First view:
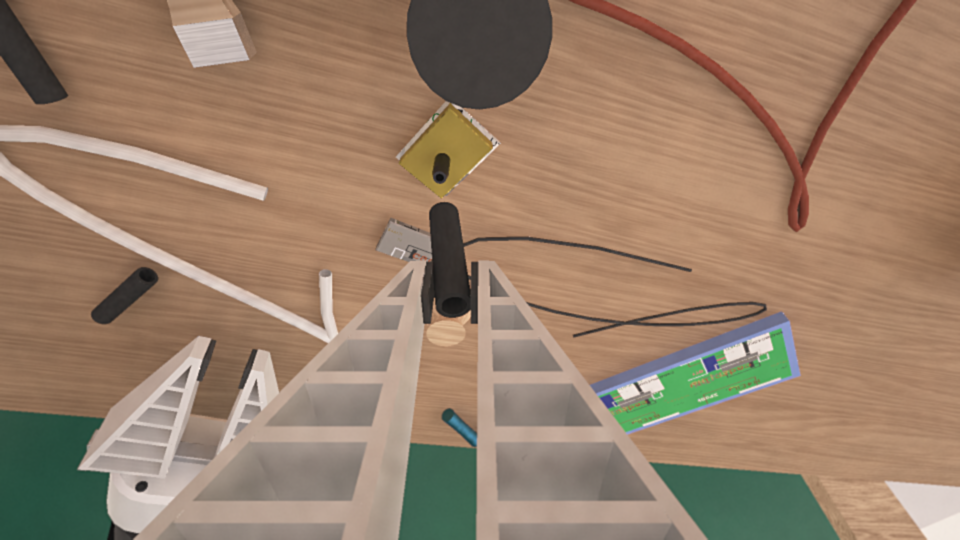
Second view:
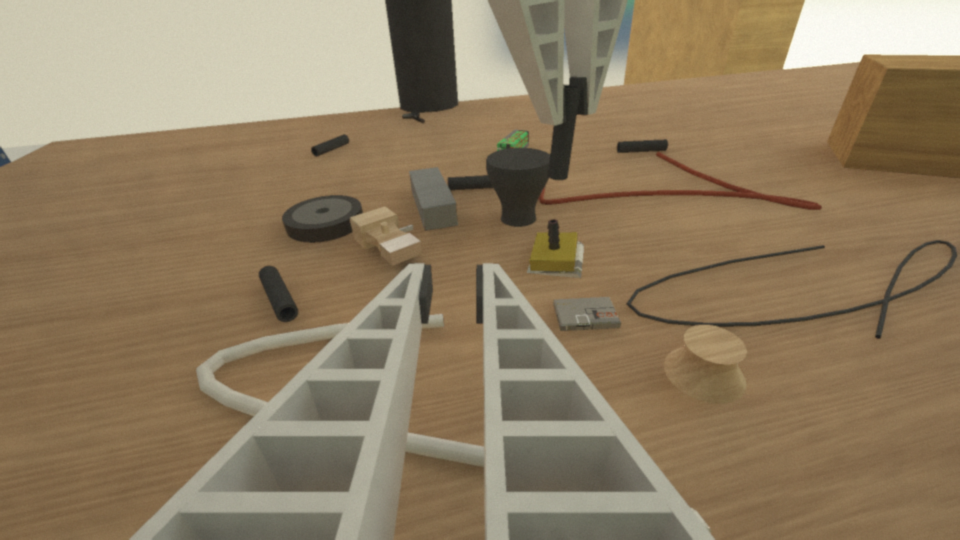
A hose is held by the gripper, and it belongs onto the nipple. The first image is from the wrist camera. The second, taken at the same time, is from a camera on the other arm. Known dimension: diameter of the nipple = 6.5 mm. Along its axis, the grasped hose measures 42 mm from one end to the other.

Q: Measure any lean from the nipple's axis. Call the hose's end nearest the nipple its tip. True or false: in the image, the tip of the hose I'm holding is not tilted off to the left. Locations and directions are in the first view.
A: False
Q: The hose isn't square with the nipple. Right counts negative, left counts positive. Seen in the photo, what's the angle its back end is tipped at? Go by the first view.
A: -8°
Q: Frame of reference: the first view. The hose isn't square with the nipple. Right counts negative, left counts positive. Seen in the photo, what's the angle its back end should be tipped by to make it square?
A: 8°
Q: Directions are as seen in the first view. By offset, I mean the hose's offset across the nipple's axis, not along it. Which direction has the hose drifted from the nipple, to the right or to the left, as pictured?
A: It has drifted to the right.
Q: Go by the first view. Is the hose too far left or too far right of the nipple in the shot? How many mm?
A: Right, 3.2 mm
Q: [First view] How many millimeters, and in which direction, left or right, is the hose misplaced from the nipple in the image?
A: 3.2 mm, right
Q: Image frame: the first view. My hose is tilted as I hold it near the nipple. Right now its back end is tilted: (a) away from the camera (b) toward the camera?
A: a
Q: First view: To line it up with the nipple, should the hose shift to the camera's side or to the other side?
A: the camera's side
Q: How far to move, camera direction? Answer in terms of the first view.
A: 1.0 mm toward the camera.
